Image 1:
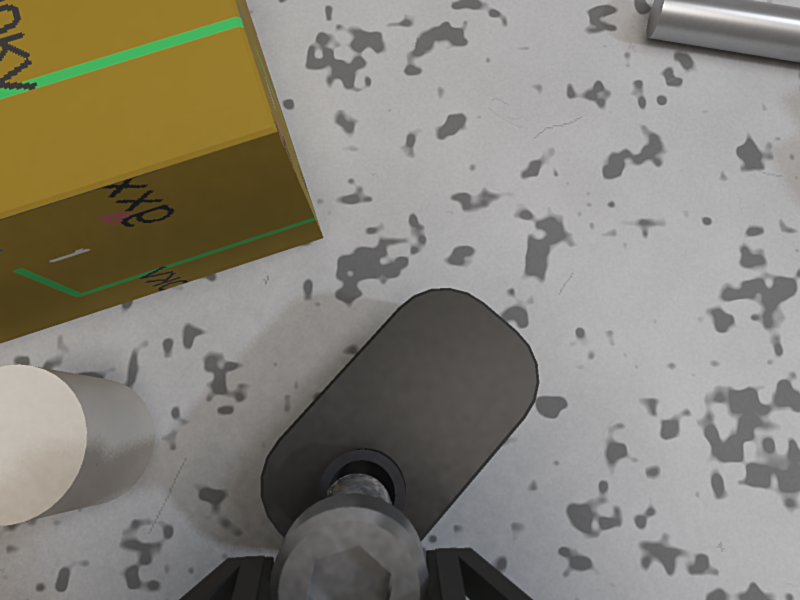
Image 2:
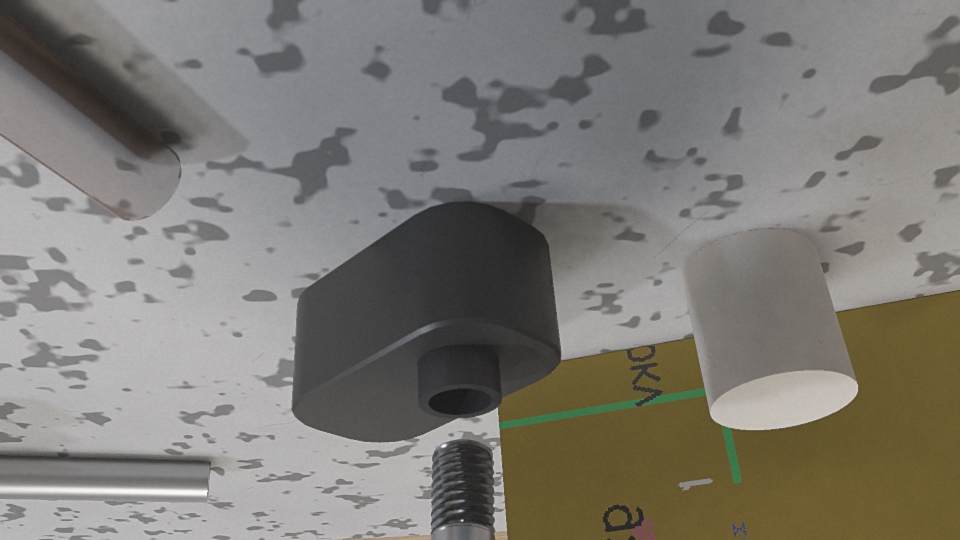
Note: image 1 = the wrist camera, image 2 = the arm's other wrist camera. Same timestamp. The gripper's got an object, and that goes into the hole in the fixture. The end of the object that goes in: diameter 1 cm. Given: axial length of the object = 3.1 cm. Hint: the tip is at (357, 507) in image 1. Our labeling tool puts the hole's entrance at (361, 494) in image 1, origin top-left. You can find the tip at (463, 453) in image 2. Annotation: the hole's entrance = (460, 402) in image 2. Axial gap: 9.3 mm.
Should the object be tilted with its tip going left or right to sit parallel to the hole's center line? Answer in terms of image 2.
left
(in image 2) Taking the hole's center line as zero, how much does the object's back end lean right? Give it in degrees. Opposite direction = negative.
-3
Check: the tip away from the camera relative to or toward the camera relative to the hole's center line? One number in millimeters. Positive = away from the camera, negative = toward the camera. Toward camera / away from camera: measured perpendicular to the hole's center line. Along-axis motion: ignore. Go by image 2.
-0.8
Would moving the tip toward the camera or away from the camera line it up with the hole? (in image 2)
away
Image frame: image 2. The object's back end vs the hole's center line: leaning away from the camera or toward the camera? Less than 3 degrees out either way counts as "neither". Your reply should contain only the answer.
toward
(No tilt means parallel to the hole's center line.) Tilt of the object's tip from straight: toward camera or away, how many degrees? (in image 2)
Away, 9°
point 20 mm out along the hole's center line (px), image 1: (350, 509)
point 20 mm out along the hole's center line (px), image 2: (466, 521)
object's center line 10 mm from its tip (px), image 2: (462, 512)
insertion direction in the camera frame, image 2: [-0.06, -0.85, 0.53]
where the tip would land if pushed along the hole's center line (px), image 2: (460, 400)
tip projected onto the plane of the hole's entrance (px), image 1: (361, 500)
